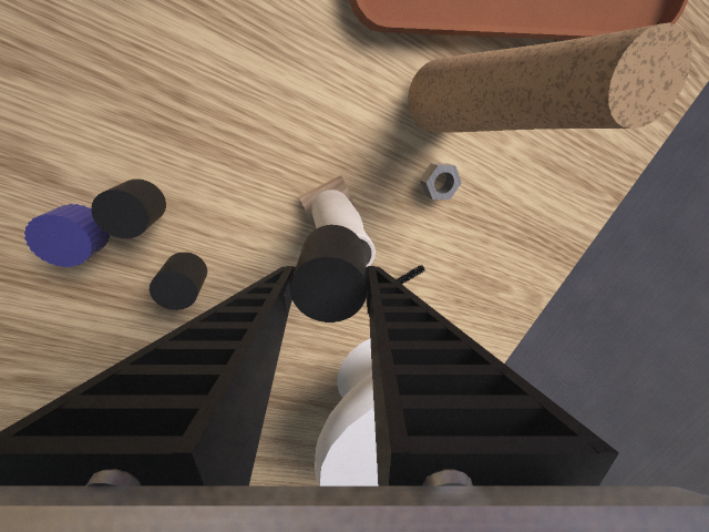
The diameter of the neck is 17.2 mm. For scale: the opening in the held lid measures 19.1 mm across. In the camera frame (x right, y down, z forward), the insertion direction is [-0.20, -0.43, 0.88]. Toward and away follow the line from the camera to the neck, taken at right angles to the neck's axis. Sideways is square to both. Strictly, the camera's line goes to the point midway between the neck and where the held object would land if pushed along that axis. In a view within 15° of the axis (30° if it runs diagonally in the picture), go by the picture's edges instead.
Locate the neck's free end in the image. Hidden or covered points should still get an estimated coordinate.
(354,255)
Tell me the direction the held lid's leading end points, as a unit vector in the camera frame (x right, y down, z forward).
[0.00, -0.47, 0.88]
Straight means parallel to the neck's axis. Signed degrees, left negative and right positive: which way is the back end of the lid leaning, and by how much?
-11°
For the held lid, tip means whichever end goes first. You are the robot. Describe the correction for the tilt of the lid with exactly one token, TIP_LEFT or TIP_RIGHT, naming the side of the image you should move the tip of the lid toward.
TIP_LEFT
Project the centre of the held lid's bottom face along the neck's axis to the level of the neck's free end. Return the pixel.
(331,248)
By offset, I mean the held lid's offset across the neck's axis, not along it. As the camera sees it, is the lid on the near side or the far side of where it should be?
the near side
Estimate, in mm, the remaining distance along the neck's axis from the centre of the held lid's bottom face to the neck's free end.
5.2 mm
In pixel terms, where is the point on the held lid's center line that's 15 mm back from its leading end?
(330,273)
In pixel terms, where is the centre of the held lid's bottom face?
(333,253)
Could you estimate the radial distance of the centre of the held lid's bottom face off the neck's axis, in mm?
9.4 mm
